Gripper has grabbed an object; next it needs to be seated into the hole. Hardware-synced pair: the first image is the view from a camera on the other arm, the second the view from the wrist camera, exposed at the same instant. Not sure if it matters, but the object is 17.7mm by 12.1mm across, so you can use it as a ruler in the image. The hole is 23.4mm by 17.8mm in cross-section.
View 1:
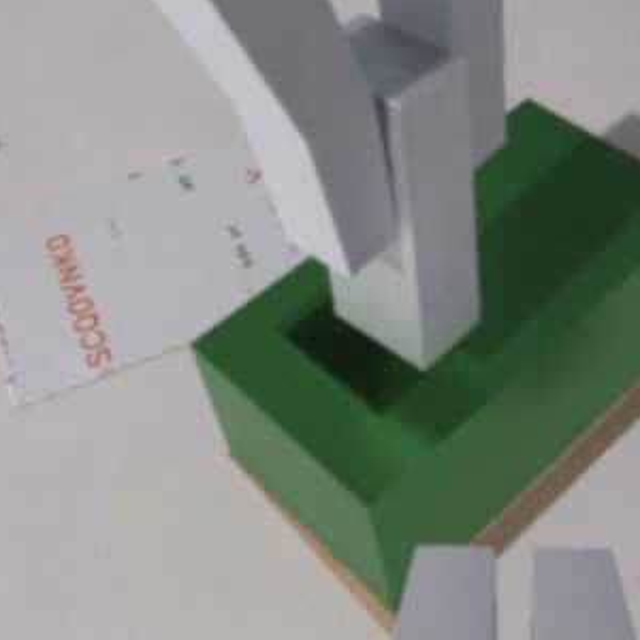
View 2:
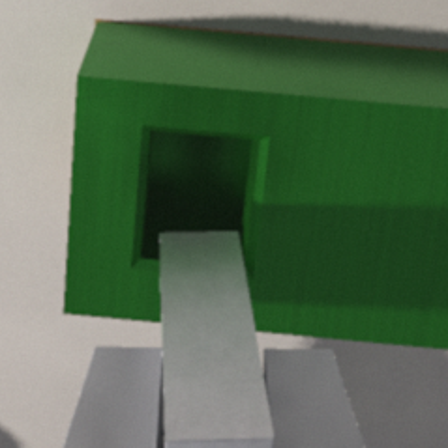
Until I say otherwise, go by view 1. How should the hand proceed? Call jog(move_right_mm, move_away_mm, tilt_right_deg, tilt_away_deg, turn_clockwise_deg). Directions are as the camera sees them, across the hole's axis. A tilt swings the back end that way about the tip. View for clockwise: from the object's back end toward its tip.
jog(-5.5, 6.8, -3, -2, 5)
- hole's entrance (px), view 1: (373, 331)
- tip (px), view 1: (407, 318)
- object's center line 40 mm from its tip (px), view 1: (385, 104)
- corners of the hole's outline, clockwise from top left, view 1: (283, 326), (366, 263), (465, 336), (380, 408)
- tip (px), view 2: (199, 281)
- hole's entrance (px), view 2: (198, 204)
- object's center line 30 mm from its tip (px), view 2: (210, 405)
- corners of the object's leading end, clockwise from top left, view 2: (159, 232), (237, 230), (237, 329), (161, 331)
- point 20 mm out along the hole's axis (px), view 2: (197, 266)
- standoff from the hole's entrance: 9.4 mm
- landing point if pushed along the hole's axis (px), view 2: (199, 252)
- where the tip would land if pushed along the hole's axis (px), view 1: (414, 357)

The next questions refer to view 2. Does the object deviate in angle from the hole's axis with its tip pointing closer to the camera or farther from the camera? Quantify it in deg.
0°
